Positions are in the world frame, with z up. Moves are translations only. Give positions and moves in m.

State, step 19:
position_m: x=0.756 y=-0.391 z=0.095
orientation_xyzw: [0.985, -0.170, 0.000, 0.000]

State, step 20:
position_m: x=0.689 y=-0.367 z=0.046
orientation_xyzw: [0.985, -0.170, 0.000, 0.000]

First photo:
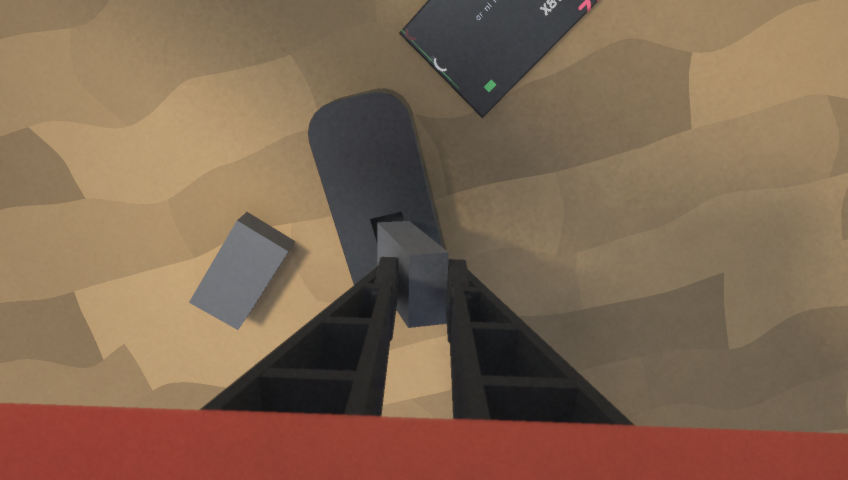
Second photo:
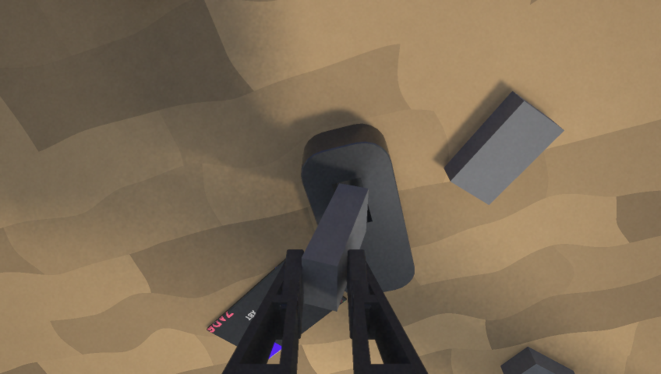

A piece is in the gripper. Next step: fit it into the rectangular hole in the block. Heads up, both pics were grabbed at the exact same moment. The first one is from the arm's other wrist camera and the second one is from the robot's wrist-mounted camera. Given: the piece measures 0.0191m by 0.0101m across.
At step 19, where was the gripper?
x=0.756 y=-0.391 z=0.095
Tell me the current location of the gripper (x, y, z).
x=0.689 y=-0.367 z=0.046
